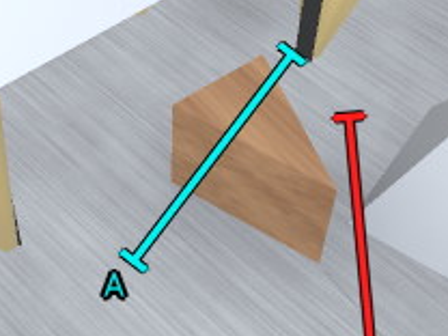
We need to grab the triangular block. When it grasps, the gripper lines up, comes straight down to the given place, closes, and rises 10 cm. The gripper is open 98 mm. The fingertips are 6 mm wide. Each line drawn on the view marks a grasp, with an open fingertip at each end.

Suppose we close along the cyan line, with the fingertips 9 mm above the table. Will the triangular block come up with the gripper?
Yes.
